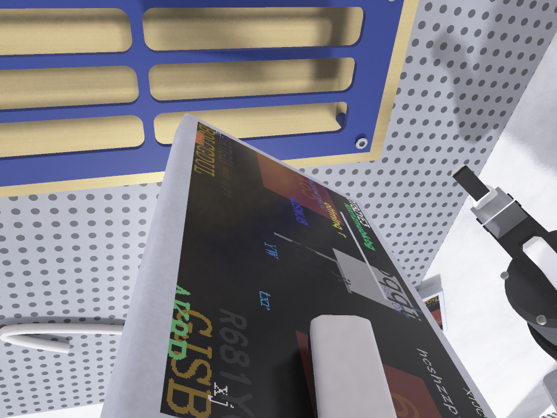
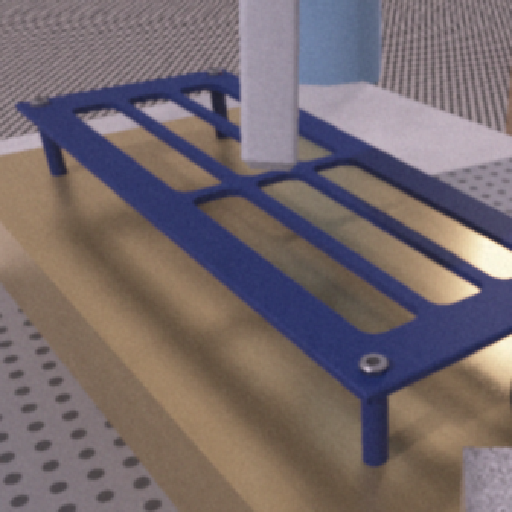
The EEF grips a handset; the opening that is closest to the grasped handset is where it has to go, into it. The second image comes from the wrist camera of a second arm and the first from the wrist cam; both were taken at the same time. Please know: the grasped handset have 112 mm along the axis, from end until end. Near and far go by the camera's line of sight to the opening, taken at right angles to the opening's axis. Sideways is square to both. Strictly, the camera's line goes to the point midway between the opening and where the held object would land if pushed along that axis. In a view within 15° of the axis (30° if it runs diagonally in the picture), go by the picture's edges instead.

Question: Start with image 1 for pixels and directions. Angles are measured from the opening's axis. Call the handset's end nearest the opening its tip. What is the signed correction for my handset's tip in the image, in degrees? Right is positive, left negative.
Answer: -3.6°
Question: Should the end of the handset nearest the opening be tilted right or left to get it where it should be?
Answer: left
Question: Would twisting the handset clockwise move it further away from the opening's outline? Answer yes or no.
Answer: Yes
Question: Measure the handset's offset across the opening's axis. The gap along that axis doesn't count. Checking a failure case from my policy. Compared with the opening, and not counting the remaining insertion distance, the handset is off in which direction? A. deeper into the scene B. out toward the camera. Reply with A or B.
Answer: A
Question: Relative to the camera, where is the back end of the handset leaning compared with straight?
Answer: Toward the camera
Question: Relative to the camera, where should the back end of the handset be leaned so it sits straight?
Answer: Away from the camera
